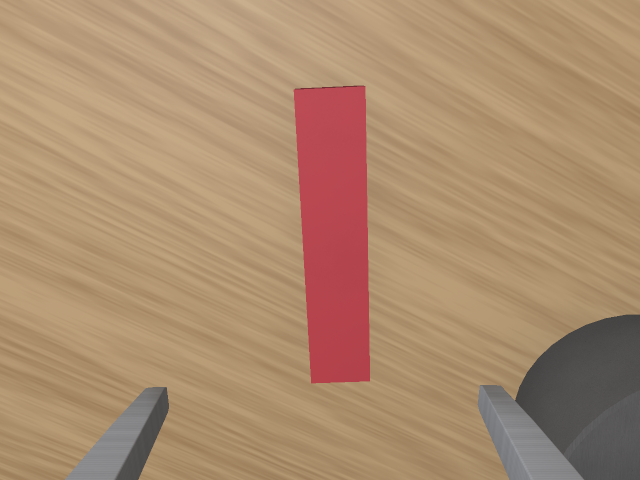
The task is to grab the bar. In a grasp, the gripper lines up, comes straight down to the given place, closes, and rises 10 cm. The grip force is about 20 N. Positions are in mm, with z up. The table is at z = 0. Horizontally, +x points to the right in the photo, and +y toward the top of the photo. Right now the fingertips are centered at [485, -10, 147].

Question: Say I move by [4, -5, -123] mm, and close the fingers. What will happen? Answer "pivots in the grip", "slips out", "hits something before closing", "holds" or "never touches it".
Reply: never touches it
